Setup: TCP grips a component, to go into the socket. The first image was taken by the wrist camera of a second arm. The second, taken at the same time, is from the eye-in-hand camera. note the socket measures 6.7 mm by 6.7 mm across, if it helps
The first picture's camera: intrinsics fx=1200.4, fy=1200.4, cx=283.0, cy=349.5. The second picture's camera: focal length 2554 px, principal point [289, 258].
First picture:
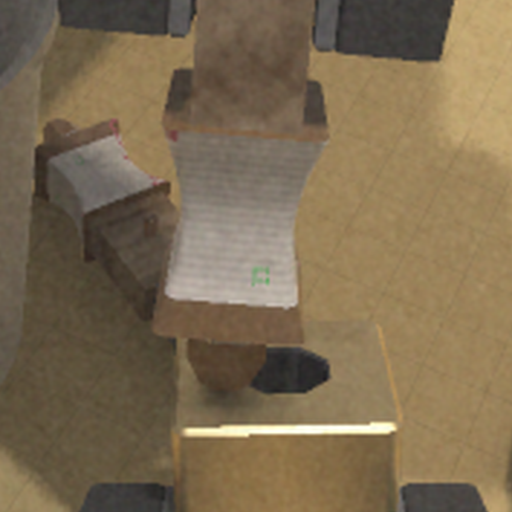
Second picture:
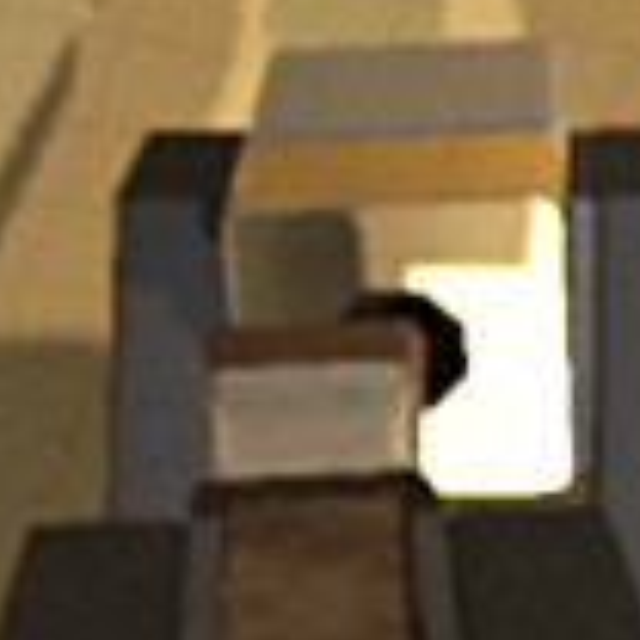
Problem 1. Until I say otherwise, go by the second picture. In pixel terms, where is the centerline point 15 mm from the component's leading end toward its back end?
[317, 539]

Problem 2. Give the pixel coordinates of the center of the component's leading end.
[312, 389]

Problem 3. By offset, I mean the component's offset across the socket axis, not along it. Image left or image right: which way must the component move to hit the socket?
Image right

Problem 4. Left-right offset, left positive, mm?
4.2 mm

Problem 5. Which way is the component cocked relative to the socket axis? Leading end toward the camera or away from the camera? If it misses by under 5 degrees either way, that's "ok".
ok

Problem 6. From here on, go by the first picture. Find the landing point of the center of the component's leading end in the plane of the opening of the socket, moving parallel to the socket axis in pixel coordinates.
[224, 382]

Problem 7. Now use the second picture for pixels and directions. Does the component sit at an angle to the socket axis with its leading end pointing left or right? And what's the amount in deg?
5 degrees left

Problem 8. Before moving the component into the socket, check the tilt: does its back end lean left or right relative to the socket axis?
right

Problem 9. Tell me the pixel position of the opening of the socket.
[400, 352]

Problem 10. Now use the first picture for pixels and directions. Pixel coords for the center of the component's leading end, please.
[224, 378]

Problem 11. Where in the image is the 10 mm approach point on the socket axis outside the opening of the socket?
[283, 251]

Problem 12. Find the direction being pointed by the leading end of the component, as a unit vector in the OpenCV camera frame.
[-0.09, 0.87, 0.48]

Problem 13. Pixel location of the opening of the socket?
[283, 369]

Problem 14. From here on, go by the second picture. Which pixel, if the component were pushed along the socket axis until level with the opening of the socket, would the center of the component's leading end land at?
[313, 386]

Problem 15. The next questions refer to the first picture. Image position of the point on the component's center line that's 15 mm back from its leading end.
[239, 193]

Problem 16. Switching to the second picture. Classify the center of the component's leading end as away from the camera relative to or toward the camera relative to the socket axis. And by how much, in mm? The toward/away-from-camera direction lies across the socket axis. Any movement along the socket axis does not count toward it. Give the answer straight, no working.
2.5 mm away

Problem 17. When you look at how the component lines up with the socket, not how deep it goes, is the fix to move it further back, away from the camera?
No

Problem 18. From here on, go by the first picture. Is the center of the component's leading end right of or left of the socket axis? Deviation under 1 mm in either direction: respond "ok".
left

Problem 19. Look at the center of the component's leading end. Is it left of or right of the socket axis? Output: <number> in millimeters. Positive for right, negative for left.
-4.5
